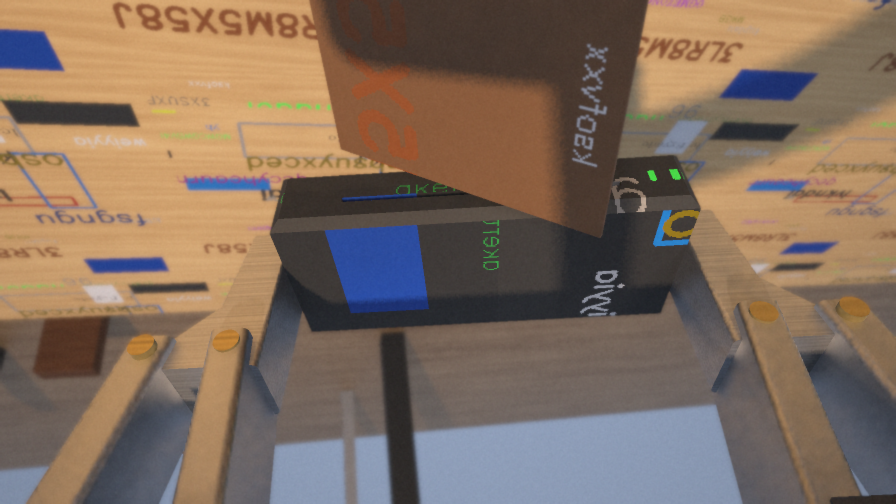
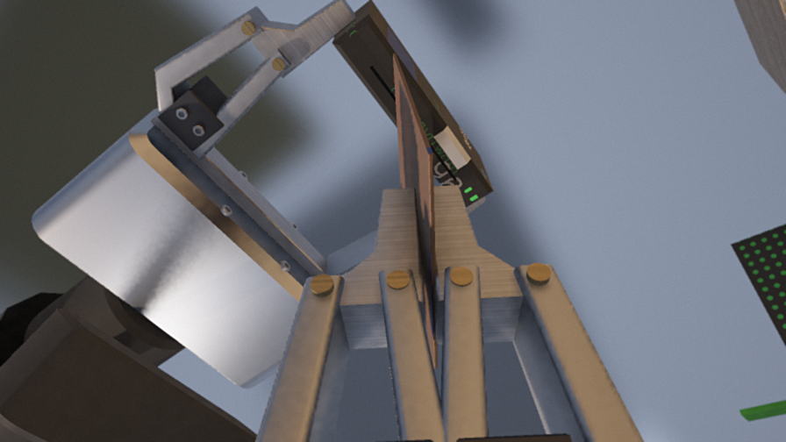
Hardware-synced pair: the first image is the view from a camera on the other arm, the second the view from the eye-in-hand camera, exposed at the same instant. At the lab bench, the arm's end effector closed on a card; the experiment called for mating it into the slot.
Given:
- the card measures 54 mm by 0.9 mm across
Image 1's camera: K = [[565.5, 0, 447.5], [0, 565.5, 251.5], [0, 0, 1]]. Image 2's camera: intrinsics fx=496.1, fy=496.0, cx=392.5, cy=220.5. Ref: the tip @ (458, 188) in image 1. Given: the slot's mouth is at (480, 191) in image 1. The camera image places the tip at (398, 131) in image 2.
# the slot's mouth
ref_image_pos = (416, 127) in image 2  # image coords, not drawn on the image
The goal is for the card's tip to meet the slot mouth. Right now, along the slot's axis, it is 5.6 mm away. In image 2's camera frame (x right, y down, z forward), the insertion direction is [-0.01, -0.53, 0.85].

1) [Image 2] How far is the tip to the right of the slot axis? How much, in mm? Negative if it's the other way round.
-6.4

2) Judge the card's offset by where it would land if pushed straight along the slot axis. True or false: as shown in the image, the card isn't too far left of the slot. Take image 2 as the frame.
False

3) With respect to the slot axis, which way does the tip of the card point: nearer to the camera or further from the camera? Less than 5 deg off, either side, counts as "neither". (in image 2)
neither

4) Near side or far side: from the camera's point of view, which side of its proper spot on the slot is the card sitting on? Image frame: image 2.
Near side

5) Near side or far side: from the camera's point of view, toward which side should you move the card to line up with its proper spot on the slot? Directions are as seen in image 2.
Far side

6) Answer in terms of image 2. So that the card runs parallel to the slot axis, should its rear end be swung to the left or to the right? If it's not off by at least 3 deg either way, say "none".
left

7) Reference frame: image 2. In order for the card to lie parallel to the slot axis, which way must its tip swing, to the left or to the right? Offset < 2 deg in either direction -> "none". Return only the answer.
right

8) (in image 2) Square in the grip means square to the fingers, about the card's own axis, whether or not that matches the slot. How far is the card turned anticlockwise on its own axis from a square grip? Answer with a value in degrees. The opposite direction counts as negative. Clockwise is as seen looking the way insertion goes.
0

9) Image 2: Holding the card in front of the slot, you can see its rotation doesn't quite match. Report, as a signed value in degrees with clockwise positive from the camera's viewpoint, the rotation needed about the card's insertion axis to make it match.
-33 degrees
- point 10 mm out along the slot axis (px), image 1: (479, 150)
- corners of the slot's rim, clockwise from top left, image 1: (347, 197), (614, 181), (615, 185), (346, 201)
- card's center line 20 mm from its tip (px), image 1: (454, 87)
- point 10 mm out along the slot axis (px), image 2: (417, 137)
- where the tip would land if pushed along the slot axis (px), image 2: (398, 125)
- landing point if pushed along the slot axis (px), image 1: (459, 210)
